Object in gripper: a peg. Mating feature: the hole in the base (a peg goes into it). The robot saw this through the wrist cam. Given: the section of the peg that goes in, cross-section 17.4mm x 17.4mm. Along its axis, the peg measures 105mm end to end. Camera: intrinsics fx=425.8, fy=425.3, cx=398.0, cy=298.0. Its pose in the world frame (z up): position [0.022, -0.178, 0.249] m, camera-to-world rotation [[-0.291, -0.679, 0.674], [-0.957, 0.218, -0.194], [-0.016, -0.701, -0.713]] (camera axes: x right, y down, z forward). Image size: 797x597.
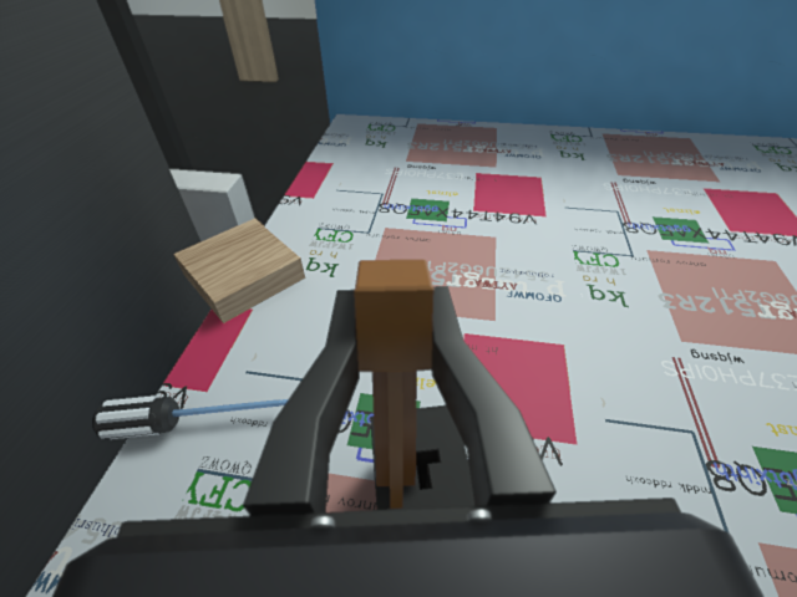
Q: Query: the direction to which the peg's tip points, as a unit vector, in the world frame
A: [-0.31, 0.10, -0.95]
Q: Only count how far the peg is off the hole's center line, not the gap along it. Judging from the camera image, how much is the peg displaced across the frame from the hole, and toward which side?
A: 12 mm toward the left
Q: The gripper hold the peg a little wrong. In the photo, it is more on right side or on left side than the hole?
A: Left side
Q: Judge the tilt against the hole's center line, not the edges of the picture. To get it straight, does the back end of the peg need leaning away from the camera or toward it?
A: Toward the camera
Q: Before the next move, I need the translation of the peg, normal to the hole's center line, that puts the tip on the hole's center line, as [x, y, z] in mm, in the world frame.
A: [7.1, -15.0, 0.0]
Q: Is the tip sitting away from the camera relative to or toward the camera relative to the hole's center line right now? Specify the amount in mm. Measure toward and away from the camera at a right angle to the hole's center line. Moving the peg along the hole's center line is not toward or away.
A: toward, 11 mm
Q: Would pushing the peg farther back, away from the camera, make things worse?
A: No
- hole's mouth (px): [422, 469]
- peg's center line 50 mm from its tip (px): [394, 402]
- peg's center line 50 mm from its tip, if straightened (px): [393, 438]
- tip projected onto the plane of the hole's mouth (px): [396, 494]
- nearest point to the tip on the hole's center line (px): [422, 465]
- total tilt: 19°
